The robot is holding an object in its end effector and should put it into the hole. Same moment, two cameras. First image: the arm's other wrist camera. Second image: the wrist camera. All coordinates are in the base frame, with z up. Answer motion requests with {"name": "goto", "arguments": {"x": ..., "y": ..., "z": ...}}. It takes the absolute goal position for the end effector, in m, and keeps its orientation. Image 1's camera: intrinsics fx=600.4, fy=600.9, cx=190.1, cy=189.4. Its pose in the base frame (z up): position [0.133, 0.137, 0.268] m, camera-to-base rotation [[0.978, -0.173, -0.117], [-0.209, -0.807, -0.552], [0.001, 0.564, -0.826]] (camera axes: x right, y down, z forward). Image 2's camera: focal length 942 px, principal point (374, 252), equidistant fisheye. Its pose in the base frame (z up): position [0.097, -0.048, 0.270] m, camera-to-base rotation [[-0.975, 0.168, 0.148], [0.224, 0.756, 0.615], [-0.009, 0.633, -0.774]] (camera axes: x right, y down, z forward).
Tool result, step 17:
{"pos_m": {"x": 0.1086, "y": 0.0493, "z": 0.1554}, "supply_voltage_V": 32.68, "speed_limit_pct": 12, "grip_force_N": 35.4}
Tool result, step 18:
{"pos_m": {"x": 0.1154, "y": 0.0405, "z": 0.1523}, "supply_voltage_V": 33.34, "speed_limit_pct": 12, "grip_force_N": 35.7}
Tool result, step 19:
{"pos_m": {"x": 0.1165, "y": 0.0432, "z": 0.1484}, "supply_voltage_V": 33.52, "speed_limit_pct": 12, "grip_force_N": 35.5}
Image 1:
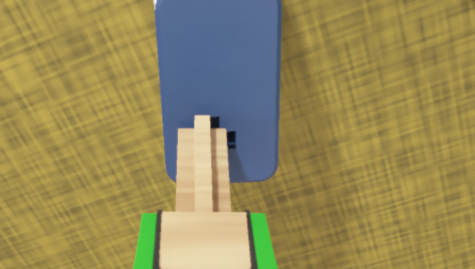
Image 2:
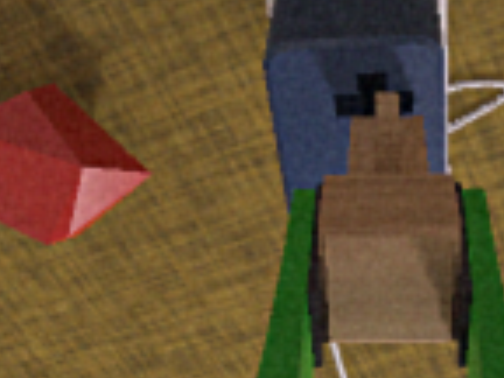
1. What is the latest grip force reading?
35.5 N
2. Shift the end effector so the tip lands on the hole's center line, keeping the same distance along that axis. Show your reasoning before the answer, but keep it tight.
Now at {"x": 0.1165, "y": 0.0432, "z": 0.1484}
Move by {"x": 0.0019, "y": -0.0038, "z": 0.0004}
x: 0.1165 + 0.0019 = 0.1184
y: 0.0432 - 0.0038 = 0.0394
z: 0.1484 + 0.0004 = 0.1488
Answer: {"name": "goto", "arguments": {"x": 0.1184, "y": 0.0394, "z": 0.1488}}
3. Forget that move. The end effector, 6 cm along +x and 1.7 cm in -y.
{"name": "goto", "arguments": {"x": 0.1765, "y": 0.0262, "z": 0.1484}}
